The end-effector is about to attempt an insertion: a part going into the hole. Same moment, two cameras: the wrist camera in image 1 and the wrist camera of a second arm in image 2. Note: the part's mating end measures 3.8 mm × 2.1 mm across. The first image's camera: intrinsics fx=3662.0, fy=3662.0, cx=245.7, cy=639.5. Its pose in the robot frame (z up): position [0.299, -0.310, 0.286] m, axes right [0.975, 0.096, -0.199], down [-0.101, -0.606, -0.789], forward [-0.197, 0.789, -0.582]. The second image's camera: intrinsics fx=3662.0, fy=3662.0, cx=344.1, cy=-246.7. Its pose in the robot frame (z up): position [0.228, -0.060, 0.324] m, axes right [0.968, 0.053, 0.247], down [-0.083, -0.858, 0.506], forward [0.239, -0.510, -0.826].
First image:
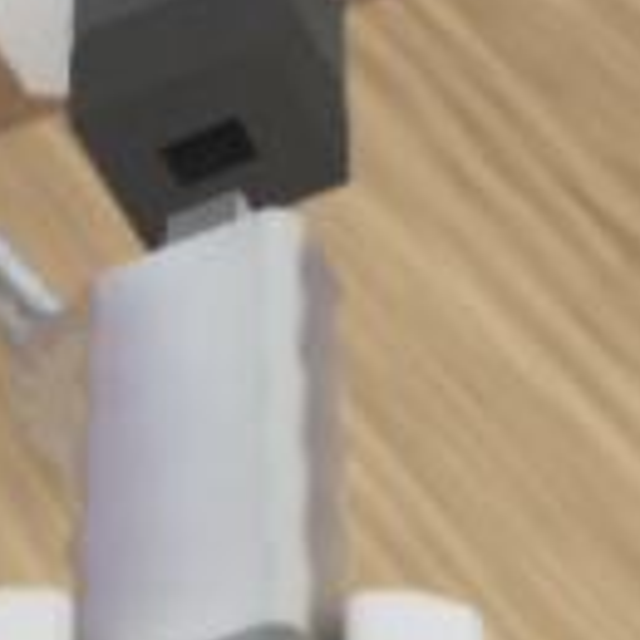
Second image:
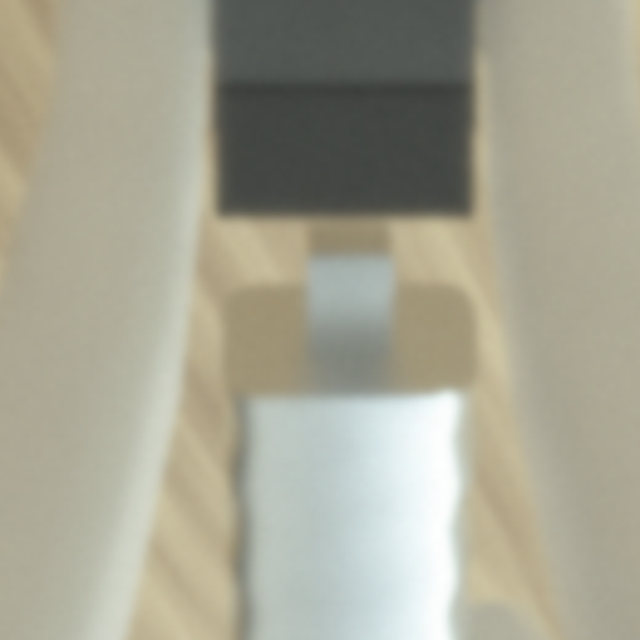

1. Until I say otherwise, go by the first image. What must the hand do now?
It's lined up and straight, so guide it straight in.
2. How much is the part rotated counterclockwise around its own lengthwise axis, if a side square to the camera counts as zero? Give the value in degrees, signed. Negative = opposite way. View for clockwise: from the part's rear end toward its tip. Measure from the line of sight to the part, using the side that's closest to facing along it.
26.1
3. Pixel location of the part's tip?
(212, 219)
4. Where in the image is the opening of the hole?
(209, 152)
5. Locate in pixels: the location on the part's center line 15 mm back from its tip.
(210, 417)
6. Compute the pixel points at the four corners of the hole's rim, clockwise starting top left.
(157, 148), (237, 116), (261, 157), (181, 189)
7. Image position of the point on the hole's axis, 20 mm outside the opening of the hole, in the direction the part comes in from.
(206, 410)
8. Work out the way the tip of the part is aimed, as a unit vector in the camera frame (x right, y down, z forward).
[0.00, -0.67, 0.74]
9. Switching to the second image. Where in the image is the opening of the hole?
(344, 144)
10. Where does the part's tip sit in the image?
(349, 239)
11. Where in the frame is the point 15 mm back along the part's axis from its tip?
(349, 469)
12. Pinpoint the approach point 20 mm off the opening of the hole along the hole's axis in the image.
(344, 457)
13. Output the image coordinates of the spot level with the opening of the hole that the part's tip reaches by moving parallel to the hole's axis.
(349, 145)
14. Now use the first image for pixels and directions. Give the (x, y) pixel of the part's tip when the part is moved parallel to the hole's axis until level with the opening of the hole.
(212, 150)
